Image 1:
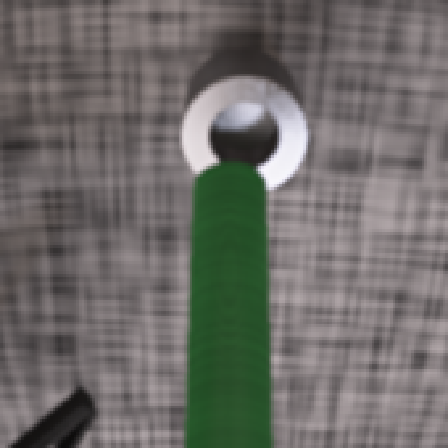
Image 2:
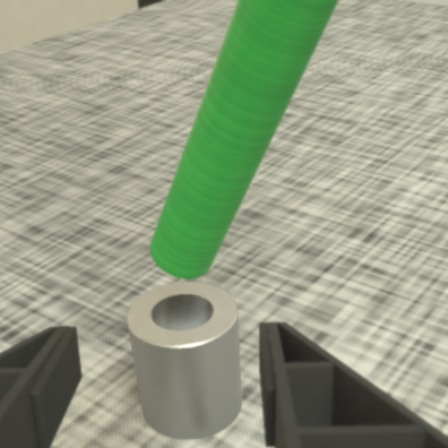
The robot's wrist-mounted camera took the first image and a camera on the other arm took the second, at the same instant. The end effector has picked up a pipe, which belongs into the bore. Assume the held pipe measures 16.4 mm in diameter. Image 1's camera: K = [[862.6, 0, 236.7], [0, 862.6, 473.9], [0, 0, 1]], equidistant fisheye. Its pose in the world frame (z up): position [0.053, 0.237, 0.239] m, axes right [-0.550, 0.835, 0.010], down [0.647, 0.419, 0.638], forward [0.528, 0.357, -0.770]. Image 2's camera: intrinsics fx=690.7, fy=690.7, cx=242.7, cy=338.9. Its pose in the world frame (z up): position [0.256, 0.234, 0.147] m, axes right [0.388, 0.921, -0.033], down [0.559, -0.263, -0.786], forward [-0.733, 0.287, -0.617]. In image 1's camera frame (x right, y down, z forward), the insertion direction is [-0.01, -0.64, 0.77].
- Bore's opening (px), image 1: (244, 137)
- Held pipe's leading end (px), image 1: (230, 186)
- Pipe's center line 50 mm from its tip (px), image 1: (229, 381)
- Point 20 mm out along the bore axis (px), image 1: (246, 163)
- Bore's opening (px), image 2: (182, 311)
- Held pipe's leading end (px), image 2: (181, 253)
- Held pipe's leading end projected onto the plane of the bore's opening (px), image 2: (188, 323)
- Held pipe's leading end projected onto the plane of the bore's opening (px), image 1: (229, 155)
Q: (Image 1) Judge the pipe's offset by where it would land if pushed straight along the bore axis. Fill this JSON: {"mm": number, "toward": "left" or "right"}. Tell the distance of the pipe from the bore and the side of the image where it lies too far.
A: {"mm": 3.7, "toward": "left"}
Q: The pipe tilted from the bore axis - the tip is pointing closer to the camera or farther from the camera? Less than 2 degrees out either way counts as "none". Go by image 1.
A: Closer
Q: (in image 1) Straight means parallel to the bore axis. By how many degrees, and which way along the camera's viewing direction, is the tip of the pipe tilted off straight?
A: 27° toward the camera
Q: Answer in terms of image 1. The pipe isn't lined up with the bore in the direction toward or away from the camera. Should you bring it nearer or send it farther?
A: Nearer
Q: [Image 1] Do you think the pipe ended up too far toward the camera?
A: No
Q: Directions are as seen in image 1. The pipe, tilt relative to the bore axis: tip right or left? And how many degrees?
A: Right, 1 degree
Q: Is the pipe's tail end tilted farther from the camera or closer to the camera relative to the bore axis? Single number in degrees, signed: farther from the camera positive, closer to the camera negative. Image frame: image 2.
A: -19
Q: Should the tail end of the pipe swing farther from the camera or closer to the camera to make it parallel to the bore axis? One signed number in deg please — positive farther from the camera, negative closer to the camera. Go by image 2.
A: 19
